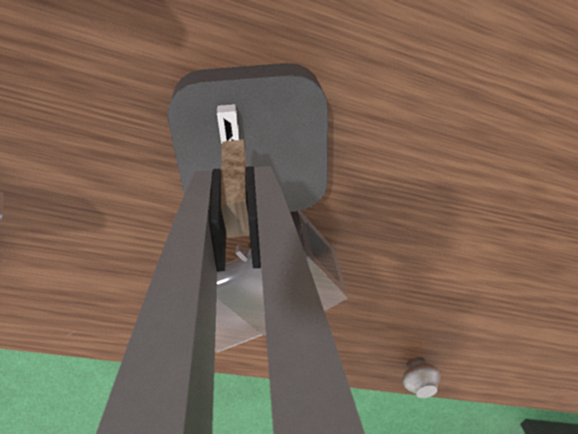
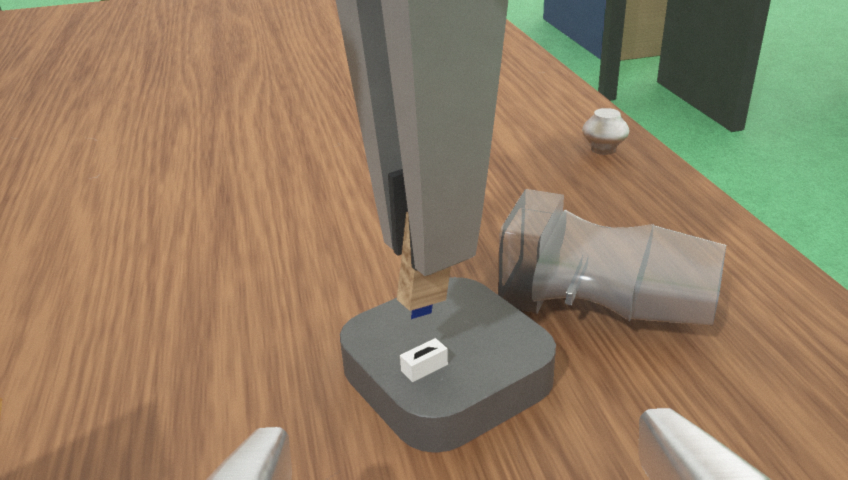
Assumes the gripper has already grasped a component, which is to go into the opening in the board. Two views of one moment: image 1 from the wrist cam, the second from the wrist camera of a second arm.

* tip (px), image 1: (235, 147)
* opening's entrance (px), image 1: (228, 129)
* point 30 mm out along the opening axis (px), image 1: (227, 177)
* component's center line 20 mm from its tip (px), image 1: (235, 191)
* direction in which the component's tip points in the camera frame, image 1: [-0.09, -0.72, 0.69]
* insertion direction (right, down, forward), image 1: [-0.10, -0.58, 0.81]
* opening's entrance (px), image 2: (423, 351)
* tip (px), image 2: (419, 315)
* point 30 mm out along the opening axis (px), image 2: (419, 263)
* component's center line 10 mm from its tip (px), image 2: (423, 284)
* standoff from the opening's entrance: 11.5 mm
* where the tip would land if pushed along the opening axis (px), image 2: (421, 347)
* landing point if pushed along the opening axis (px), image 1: (235, 131)

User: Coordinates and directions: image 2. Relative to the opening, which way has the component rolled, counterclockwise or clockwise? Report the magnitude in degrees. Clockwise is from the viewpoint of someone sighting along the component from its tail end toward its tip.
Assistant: 1° counterclockwise

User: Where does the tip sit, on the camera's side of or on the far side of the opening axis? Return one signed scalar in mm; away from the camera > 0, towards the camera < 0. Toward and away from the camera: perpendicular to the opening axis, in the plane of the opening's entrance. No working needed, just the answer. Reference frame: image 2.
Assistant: 2.1

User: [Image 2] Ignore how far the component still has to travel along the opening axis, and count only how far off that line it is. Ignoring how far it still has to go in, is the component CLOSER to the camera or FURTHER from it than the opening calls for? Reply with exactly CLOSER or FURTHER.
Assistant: FURTHER

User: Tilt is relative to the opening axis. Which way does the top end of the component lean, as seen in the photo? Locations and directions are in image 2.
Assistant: Right

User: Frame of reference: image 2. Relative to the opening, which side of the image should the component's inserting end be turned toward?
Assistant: Right

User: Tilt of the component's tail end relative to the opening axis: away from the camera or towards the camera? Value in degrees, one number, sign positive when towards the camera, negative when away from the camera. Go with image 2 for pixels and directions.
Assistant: -5

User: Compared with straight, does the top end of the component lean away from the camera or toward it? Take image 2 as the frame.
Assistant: away

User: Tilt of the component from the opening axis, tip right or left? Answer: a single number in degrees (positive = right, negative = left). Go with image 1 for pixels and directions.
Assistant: -1
